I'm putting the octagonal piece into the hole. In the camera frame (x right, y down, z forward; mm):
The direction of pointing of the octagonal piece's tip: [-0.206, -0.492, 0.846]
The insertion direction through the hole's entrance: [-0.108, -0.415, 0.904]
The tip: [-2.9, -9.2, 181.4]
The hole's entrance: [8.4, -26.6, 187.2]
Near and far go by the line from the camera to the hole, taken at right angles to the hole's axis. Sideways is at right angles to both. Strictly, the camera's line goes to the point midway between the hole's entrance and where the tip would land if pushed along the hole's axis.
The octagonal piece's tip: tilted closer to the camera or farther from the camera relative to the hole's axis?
closer

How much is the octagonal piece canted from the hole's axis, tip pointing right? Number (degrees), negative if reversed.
-3.6

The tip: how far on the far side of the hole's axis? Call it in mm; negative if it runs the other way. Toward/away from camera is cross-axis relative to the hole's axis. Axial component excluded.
8.4

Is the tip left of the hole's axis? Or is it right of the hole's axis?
left
